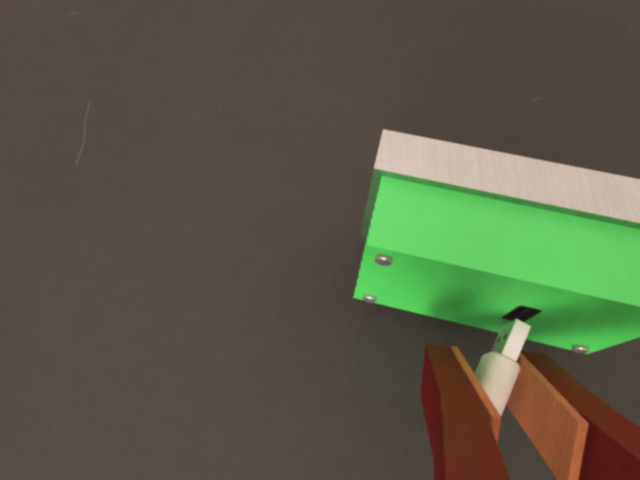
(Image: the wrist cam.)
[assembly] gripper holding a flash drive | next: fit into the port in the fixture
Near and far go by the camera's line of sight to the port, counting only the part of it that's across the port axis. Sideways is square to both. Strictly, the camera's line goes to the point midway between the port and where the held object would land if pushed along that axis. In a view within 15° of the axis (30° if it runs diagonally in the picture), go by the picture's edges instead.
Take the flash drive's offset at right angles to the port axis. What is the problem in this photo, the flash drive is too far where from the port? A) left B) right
A
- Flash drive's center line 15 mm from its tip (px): [497, 369]
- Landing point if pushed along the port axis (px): [516, 316]
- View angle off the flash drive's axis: 70°

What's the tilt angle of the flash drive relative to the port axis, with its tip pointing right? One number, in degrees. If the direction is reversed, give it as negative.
18

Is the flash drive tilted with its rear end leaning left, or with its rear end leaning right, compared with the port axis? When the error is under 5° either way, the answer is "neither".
Left
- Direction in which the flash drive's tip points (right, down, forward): [0.52, -0.80, 0.30]
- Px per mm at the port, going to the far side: 1.1
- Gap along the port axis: 3.1 mm
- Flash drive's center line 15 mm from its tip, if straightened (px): [514, 375]

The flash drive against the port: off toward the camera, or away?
away

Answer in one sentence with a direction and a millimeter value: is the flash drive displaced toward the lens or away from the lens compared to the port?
It is displaced 1.8 mm away from the lens.
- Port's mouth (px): [520, 314]
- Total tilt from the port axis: 18°
